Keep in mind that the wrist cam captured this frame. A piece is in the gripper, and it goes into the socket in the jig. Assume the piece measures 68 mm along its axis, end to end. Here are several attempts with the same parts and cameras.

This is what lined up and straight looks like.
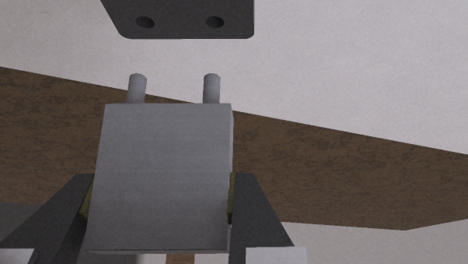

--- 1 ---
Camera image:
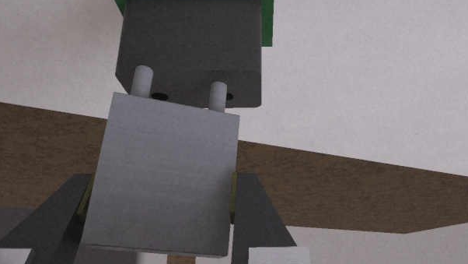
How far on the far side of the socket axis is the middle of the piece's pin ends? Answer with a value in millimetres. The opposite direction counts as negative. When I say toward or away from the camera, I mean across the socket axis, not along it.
-19.8
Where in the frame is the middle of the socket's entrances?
[192, 96]
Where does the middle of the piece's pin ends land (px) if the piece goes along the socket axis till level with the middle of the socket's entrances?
[183, 72]

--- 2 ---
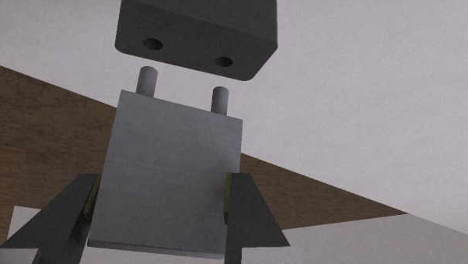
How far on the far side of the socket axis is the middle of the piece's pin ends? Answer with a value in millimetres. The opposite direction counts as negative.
+2.4
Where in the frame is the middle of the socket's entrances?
[189, 53]
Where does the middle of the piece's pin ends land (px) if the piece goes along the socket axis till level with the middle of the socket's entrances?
[188, 56]

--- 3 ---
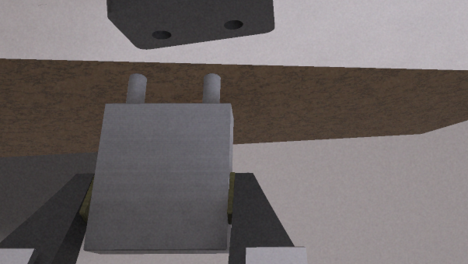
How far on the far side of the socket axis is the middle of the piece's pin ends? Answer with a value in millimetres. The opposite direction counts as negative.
+3.0
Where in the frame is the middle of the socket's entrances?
[197, 30]
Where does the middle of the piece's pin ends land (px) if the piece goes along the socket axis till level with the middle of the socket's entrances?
[171, 34]

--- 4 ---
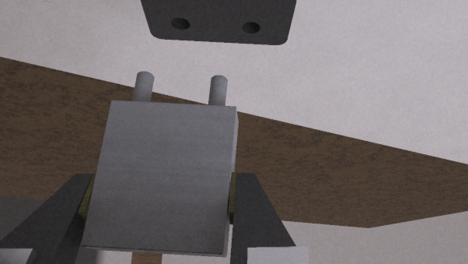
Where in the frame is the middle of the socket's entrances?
[216, 25]
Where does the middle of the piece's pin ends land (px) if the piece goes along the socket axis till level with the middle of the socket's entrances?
[186, 25]

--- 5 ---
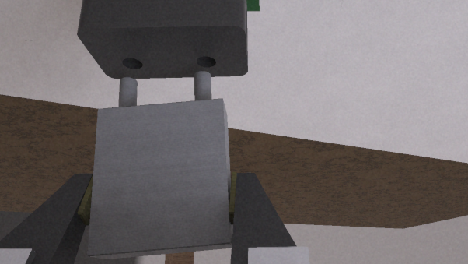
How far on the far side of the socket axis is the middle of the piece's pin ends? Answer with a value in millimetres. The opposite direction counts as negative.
+1.8
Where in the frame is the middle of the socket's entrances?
[169, 62]
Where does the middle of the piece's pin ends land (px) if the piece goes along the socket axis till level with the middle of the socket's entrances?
[166, 65]

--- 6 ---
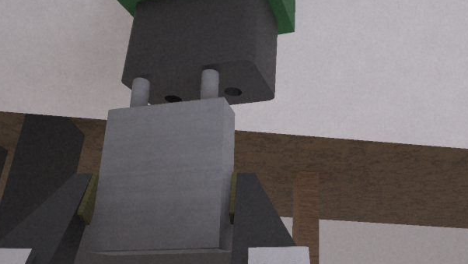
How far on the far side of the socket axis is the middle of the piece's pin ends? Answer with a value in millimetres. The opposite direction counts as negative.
-14.4
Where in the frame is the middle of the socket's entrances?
[202, 95]
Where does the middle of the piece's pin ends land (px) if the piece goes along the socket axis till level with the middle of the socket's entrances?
[175, 74]

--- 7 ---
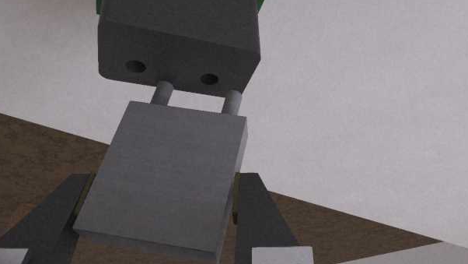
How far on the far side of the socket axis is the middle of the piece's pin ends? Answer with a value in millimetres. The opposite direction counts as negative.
+4.4
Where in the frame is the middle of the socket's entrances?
[173, 73]
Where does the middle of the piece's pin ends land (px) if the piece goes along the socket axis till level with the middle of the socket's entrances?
[200, 81]
